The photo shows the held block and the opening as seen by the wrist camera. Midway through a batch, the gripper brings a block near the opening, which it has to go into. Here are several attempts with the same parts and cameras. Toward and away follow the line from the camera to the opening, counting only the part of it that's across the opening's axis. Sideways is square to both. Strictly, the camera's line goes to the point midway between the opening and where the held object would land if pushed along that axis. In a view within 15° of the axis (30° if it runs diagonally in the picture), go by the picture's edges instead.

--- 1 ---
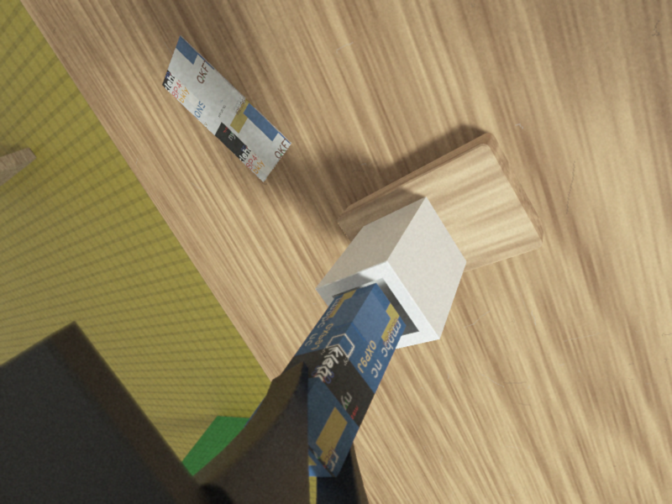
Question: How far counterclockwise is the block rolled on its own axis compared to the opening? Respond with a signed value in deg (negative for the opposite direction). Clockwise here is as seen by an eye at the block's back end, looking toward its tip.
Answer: 0
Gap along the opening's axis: 0.9 mm

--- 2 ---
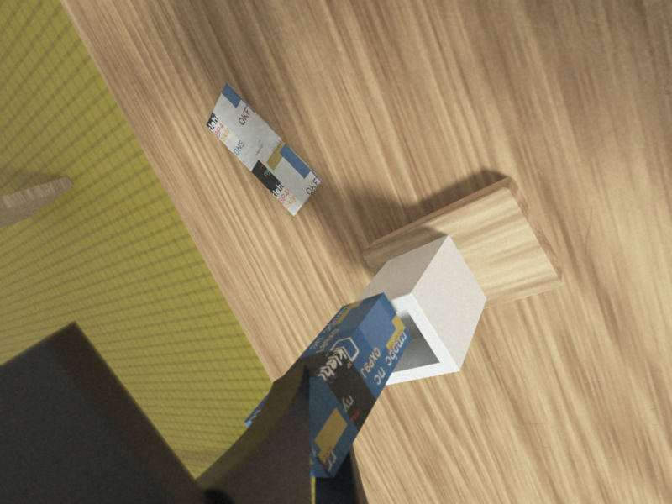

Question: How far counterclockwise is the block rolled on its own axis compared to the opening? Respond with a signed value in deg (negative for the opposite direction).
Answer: -2
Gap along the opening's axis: 6.3 mm

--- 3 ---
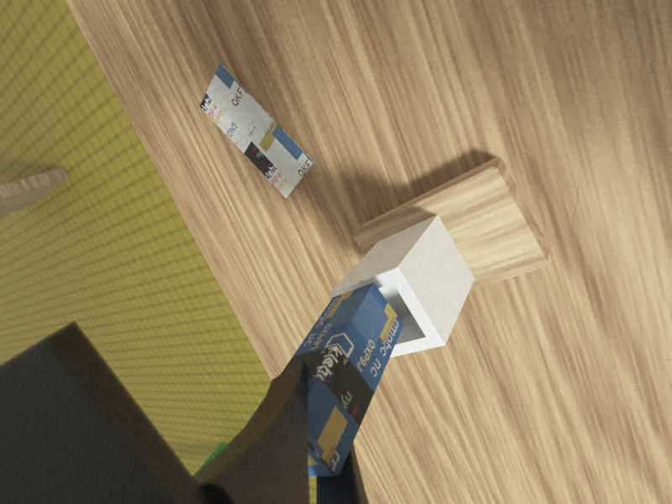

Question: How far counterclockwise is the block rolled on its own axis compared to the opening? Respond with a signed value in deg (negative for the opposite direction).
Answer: -1
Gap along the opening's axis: 10.5 mm

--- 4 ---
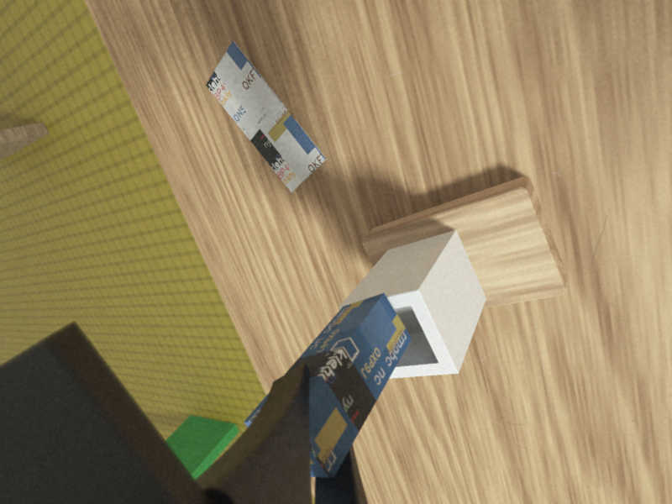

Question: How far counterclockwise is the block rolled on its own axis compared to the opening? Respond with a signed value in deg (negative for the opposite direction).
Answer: 5
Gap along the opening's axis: 1.0 mm

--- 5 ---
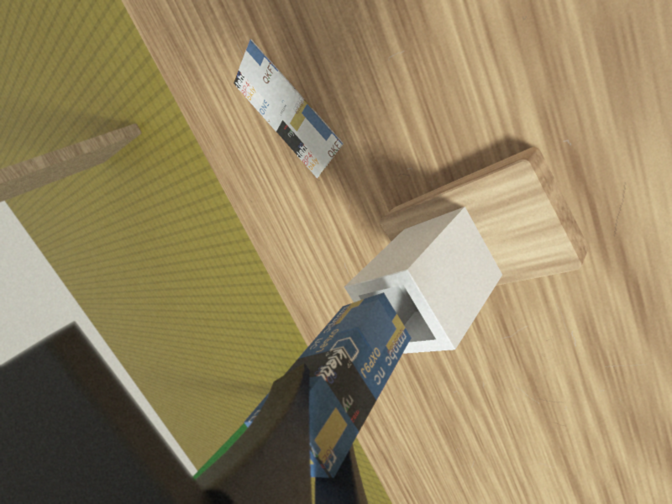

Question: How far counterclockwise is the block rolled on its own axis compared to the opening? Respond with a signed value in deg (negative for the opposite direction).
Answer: 0
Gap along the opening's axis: 11.6 mm

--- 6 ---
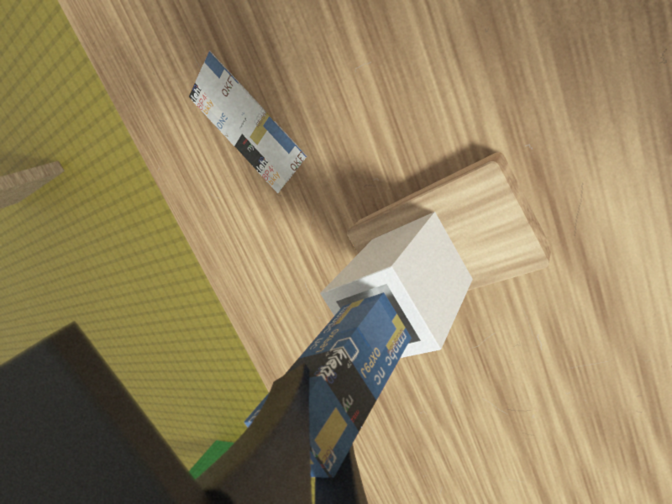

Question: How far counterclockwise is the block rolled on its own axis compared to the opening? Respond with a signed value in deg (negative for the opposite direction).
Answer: 0
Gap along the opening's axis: 0.7 mm

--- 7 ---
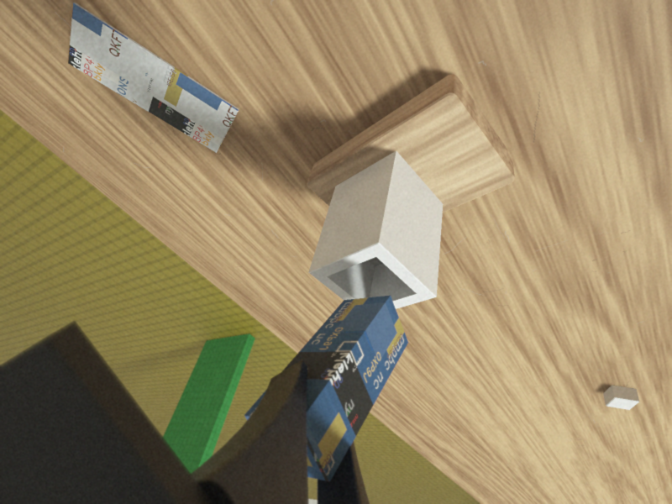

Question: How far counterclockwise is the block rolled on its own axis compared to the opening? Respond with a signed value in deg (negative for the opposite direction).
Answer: -12
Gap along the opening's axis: 15.0 mm
